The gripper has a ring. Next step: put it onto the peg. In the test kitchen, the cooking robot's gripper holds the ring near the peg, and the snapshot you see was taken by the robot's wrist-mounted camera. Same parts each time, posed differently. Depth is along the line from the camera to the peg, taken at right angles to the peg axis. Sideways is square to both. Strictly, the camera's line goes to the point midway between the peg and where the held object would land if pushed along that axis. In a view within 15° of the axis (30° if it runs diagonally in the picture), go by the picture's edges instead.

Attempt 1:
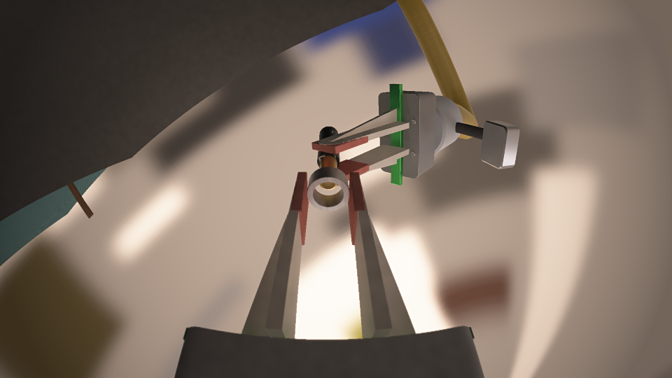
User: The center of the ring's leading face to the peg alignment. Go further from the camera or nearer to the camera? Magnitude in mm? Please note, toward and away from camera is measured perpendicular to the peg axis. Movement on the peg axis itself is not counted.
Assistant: 0.0 mm
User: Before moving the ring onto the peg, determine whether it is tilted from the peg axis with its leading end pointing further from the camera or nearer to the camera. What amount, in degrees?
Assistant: 0 degrees

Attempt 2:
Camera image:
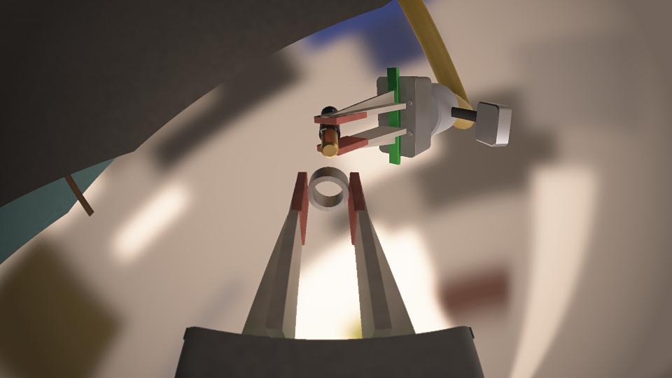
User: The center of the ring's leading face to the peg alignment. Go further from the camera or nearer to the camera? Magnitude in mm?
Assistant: 14.3 mm nearer
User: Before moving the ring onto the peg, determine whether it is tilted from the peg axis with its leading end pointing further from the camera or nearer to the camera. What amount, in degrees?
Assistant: 3 degrees further

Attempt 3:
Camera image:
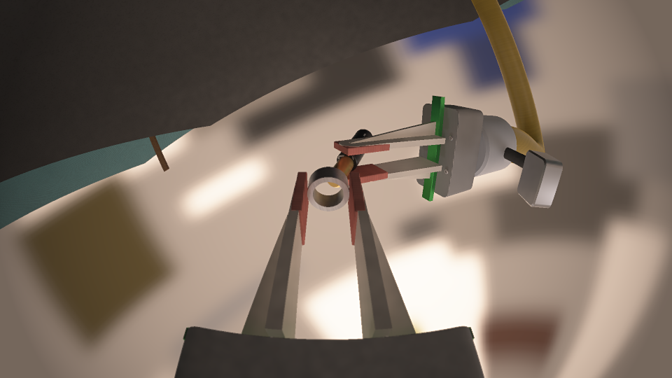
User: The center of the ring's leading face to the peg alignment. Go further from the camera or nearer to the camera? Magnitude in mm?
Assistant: 4.8 mm further
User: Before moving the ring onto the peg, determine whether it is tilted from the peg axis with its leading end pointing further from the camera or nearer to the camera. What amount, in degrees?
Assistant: 11 degrees further

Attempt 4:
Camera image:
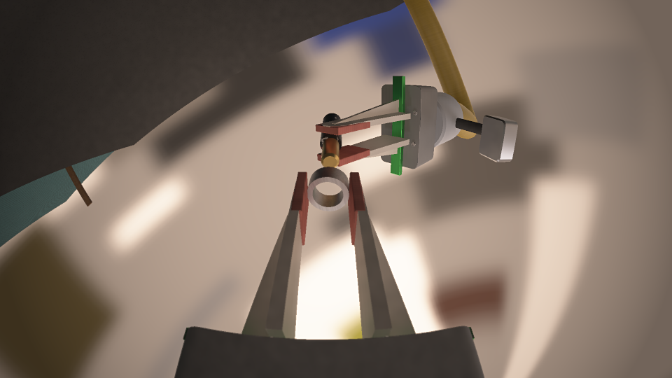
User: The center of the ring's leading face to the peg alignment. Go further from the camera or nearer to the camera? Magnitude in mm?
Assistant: 9.6 mm nearer
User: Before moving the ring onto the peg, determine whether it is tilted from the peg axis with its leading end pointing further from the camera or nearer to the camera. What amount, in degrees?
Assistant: 0 degrees

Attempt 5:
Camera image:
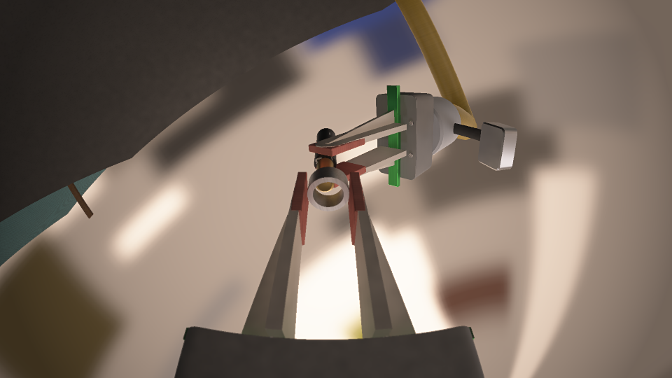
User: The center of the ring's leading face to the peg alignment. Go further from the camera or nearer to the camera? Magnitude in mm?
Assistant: 2.0 mm further
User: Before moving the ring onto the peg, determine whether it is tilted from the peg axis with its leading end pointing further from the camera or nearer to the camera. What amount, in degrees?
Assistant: 0 degrees

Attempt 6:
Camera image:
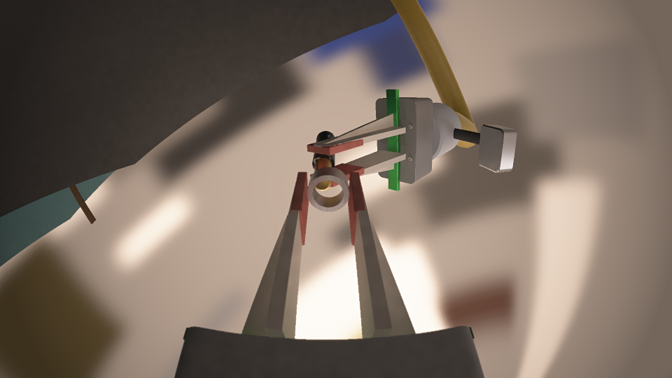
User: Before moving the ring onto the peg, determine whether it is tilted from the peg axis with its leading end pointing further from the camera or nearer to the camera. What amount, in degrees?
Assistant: 3 degrees further

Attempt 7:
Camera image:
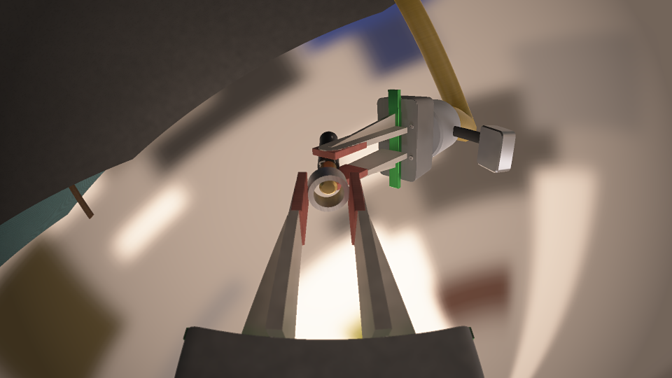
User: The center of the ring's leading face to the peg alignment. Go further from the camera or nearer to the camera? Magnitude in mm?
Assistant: 6.0 mm further
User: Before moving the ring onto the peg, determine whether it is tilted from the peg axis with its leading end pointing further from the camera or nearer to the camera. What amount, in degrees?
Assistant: 6 degrees further

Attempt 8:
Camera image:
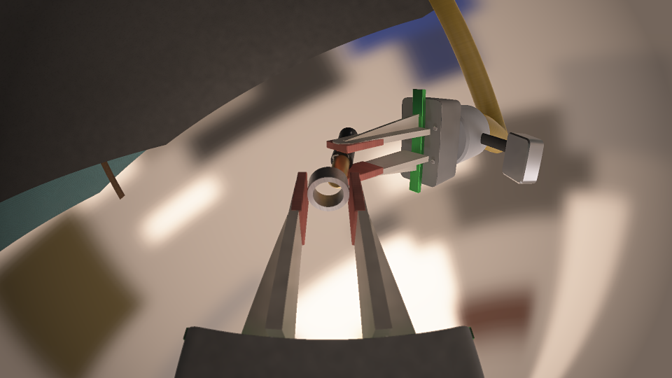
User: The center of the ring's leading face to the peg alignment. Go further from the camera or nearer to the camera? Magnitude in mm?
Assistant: 1.4 mm nearer
